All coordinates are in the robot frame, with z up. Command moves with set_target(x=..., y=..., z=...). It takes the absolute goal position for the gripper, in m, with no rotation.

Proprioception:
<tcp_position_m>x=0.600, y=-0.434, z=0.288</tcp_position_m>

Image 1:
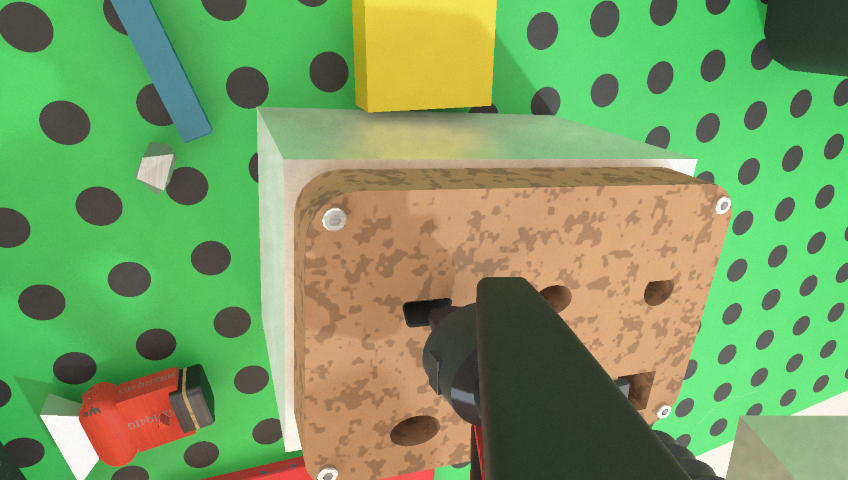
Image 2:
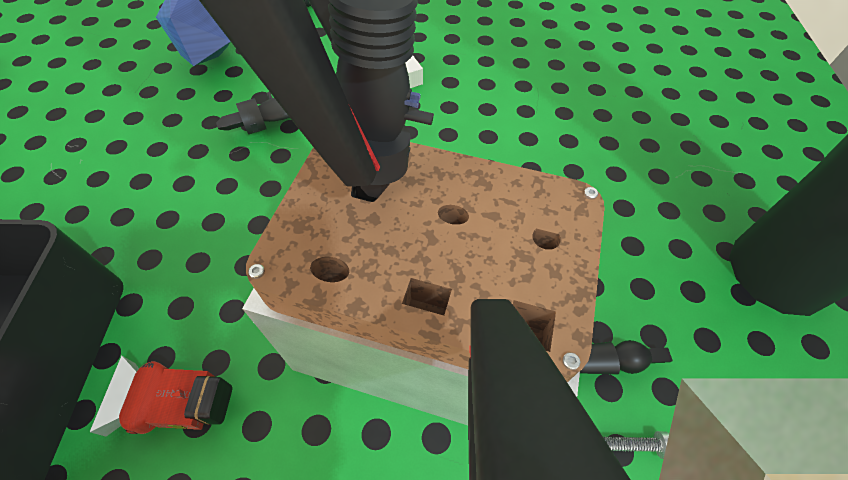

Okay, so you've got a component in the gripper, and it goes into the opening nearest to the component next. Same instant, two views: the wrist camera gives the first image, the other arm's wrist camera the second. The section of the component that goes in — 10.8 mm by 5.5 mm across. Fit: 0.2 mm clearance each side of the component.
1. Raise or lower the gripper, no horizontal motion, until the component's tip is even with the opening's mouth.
set_target(x=0.600, y=-0.434, z=0.288)

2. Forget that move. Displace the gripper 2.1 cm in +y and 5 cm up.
set_target(x=0.600, y=-0.413, z=0.338)
